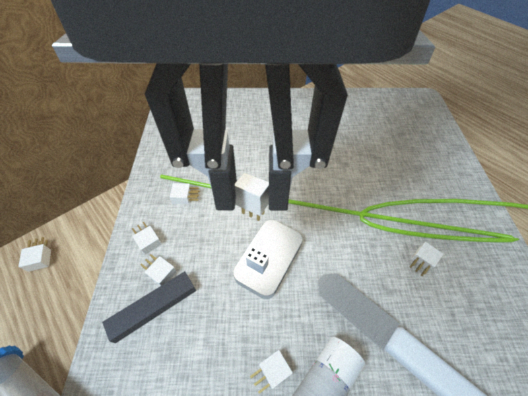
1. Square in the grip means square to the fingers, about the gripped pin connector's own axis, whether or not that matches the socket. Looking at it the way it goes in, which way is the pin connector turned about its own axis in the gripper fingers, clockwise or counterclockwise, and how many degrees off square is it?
28° clockwise

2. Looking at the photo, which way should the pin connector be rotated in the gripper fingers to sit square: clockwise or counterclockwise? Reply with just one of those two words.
counterclockwise

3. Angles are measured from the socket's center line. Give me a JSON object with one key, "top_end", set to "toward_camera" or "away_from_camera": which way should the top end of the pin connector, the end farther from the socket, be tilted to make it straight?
{"top_end": "toward_camera"}

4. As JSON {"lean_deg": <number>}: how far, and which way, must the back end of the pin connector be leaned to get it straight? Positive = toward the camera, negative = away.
{"lean_deg": 7}

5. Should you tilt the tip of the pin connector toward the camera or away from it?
away

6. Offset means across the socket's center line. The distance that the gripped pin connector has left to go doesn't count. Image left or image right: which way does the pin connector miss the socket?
Image left
